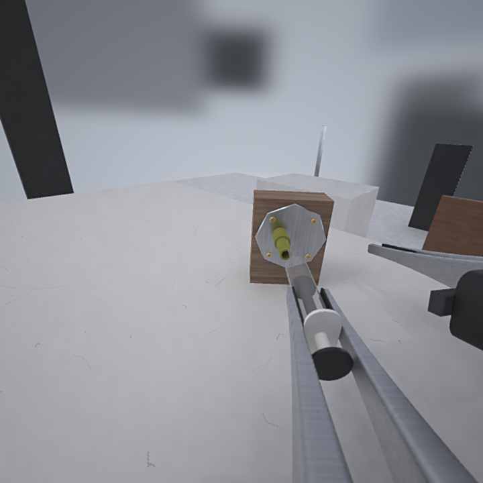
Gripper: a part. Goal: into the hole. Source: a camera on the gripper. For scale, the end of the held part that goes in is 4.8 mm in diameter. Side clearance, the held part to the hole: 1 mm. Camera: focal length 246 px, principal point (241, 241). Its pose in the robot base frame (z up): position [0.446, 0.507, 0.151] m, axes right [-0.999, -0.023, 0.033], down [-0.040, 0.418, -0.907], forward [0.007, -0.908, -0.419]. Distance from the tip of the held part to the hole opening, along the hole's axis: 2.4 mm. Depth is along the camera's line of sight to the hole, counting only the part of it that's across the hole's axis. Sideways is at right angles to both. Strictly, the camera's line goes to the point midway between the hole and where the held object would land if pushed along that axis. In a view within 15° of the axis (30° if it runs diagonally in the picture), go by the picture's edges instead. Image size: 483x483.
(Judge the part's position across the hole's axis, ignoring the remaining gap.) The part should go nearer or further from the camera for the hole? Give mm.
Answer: Further, 4.1 mm.
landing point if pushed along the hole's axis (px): (289, 248)
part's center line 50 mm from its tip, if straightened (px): (303, 287)
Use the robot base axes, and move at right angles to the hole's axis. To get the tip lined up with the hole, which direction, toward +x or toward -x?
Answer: +x
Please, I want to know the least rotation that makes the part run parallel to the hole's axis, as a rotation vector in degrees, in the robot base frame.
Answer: [0, 0, 0]
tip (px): (290, 250)
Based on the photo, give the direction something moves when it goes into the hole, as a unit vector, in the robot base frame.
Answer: [0.00, -1.00, 0.00]
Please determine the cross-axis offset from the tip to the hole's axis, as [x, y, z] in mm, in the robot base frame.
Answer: [2.5, 0.0, -5.4]
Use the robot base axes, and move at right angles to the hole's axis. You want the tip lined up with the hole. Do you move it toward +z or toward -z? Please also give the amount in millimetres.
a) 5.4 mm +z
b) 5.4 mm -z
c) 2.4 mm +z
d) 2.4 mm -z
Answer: b
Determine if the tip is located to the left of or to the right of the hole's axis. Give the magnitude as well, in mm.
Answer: right, 4.4 mm
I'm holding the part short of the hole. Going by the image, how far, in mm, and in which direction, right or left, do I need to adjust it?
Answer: 4.4 mm, left
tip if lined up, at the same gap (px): (286, 256)
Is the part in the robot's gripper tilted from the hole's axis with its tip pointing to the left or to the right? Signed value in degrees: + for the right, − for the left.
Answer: 0.0
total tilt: 0.0 deg
